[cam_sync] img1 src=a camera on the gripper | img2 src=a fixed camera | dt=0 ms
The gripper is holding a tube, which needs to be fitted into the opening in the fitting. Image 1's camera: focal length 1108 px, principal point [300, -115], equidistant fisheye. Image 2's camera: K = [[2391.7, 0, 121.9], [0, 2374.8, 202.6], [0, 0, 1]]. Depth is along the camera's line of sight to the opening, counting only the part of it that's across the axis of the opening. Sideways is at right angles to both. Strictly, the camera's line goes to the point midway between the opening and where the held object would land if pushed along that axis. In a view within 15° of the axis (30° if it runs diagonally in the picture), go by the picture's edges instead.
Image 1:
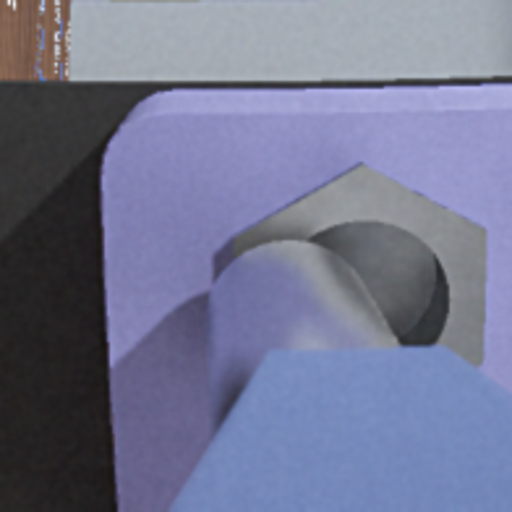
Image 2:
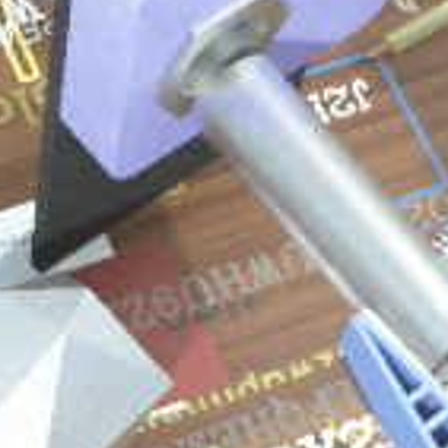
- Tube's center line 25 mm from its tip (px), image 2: [285, 154]
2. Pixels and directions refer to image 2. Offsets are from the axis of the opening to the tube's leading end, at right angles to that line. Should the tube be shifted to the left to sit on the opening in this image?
No
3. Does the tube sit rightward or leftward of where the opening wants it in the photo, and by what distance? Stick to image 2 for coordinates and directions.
Leftward, 5.0 mm
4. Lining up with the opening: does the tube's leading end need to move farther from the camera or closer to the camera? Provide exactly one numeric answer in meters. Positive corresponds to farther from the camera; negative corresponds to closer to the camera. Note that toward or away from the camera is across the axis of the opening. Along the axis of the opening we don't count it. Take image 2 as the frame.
-0.0115
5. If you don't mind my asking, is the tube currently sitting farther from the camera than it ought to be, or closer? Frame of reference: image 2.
farther
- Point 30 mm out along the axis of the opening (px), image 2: [294, 133]
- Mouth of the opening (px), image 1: [361, 304]
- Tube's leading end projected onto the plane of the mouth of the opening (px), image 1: [287, 310]
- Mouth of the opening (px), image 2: [222, 56]
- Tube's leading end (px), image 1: [288, 319]
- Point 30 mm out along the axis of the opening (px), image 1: [380, 373]
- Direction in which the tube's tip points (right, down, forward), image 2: [-0.58, -0.71, 0.41]
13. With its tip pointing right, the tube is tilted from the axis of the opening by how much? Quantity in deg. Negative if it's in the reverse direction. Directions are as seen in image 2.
2
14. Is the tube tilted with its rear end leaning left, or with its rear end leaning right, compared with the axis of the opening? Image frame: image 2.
Left
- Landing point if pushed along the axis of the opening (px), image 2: [219, 79]
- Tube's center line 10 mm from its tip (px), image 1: [293, 337]
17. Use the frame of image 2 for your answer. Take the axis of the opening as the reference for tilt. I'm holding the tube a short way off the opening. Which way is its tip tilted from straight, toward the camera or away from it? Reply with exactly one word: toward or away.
away
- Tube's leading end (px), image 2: [230, 91]
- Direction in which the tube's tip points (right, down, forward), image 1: [-0.09, 0.09, 0.99]
